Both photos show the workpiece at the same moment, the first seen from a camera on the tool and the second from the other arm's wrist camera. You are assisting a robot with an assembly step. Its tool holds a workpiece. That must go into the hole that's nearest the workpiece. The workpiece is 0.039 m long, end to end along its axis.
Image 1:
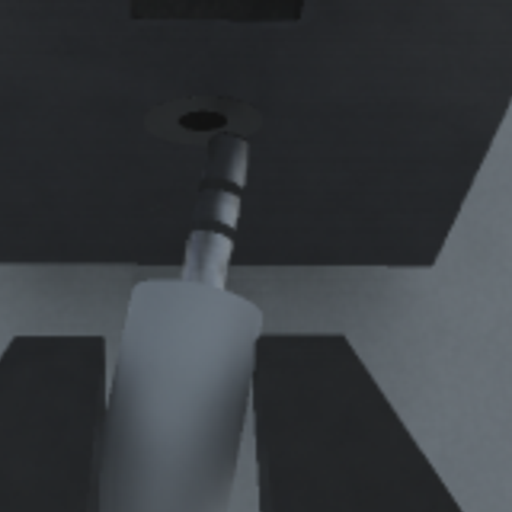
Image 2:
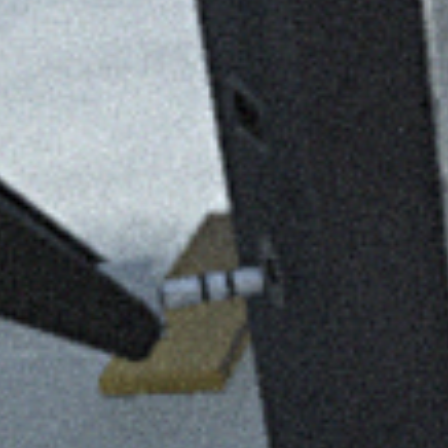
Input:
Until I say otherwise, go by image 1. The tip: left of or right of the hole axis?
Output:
right

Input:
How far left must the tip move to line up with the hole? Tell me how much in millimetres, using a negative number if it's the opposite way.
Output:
2.3

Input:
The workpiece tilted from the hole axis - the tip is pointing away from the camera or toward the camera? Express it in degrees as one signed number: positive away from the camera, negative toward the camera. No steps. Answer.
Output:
0

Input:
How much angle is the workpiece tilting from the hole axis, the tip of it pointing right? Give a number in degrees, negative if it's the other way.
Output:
12

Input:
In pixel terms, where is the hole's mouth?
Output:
(202, 120)

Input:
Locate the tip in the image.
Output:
(231, 138)

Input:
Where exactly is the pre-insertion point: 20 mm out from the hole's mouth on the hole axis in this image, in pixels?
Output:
(206, 365)

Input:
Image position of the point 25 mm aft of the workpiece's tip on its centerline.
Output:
(168, 448)

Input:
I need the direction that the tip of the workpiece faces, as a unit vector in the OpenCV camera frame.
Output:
[0.20, -0.83, 0.52]

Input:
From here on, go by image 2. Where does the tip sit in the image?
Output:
(265, 278)

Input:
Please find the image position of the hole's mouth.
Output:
(272, 271)

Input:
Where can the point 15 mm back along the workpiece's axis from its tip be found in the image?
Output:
(152, 296)

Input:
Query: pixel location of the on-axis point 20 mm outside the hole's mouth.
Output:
(126, 304)

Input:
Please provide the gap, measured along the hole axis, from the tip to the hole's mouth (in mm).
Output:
1.6 mm

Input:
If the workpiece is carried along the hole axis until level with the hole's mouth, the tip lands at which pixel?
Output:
(277, 275)

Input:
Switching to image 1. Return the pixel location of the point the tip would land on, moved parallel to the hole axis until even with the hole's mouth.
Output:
(230, 120)

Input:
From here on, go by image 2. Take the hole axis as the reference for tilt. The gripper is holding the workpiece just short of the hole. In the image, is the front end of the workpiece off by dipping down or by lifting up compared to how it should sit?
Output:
down

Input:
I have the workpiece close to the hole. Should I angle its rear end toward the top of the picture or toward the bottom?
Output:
Bottom
